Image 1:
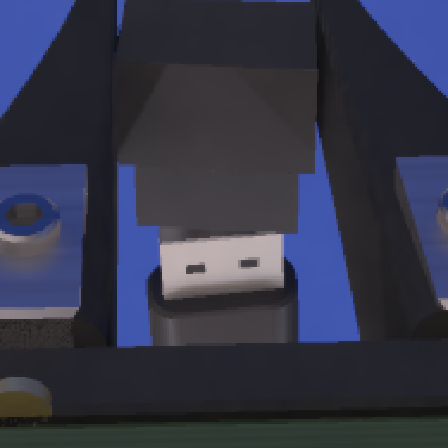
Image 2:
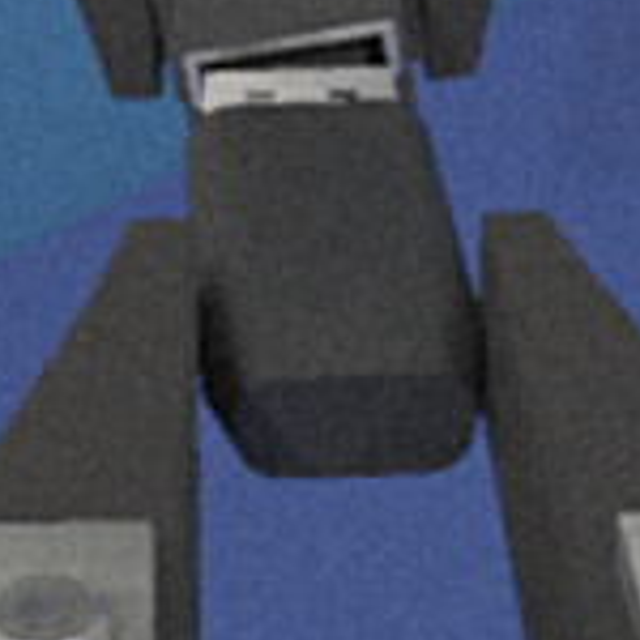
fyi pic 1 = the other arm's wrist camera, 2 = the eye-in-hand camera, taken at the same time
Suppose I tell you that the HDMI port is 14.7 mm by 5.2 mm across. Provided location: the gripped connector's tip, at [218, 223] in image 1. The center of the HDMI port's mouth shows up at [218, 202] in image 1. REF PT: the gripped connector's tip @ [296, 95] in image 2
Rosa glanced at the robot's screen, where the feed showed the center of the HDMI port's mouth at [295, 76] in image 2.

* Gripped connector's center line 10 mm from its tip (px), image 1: [222, 286]
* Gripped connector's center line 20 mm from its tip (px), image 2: [320, 229]
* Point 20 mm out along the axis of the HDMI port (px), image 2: [307, 207]
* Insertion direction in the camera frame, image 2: [0.00, -0.37, 0.93]
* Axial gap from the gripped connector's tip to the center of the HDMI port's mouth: 0.003 m
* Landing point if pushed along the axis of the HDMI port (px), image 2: [294, 76]
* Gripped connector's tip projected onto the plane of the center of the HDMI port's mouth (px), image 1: [218, 202]
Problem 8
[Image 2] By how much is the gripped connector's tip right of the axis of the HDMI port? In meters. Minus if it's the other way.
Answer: 0.000
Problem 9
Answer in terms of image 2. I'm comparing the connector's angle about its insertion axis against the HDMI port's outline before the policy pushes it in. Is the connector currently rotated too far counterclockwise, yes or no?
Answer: No.
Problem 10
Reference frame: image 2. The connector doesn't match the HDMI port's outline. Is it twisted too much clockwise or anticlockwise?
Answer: clockwise
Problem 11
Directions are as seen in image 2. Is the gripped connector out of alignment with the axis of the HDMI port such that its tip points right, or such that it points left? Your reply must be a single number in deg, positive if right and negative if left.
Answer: -2
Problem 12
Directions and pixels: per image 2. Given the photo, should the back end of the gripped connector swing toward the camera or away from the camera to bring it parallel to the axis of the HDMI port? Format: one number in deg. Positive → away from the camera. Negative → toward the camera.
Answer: 0
